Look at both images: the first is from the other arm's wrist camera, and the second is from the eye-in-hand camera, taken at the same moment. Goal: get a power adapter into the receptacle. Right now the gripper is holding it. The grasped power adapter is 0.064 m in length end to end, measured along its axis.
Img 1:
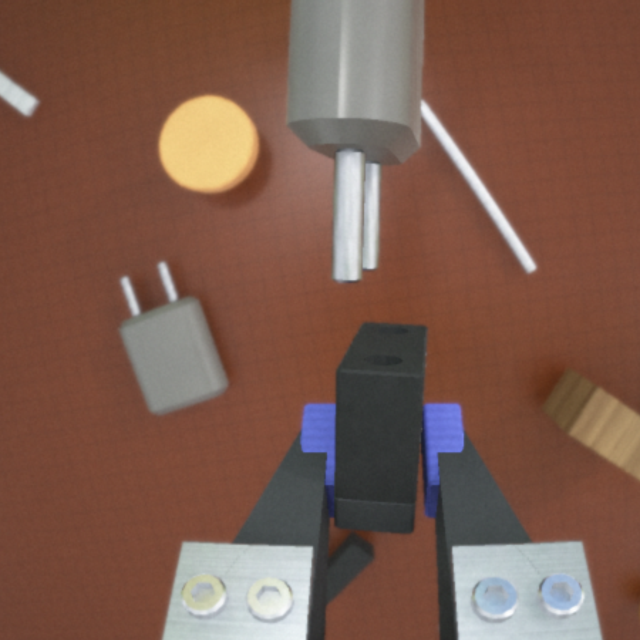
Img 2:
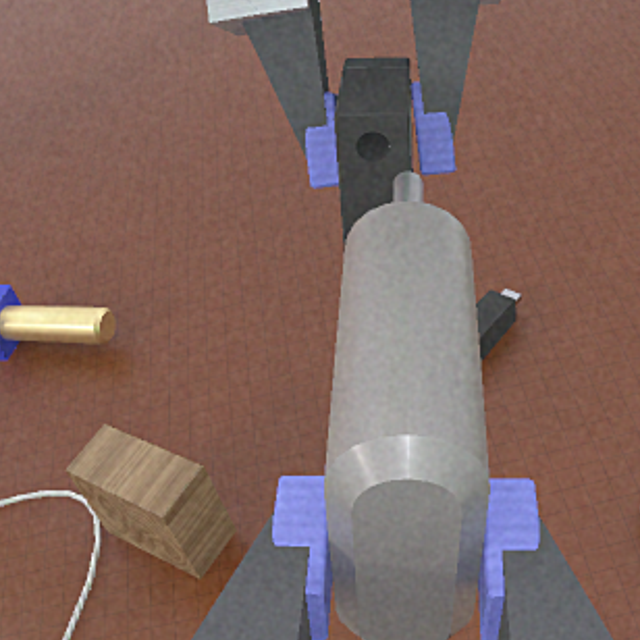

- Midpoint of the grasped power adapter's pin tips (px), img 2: x=407, y=233
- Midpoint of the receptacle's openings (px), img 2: x=375, y=197
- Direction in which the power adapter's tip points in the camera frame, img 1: [-0.03, 0.96, 0.27]
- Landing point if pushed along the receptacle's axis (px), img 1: x=355, y=341
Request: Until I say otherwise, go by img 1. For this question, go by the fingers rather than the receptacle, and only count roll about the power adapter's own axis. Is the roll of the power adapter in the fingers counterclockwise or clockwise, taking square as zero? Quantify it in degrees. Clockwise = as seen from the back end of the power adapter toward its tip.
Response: 0 degrees
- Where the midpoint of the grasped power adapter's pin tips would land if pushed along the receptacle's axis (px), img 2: x=408, y=199
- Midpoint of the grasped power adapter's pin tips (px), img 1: x=356, y=275
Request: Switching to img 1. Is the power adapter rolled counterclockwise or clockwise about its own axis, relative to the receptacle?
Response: Clockwise
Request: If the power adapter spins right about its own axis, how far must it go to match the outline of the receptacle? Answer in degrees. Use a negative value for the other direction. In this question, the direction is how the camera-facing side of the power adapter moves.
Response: 2
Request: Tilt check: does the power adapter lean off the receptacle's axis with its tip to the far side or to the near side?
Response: Near side
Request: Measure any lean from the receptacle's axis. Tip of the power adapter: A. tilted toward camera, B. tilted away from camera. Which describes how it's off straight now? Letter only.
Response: A
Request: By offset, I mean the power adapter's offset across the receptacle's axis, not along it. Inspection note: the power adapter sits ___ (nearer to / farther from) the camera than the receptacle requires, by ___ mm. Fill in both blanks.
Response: Farther from, 1 mm
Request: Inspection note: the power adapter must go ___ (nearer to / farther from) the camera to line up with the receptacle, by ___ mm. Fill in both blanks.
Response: Nearer to, 1 mm
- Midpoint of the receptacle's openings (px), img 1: x=388, y=343
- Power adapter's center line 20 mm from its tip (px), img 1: x=360, y=146
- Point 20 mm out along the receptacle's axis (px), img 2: x=370, y=264
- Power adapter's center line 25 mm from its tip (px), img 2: x=407, y=337
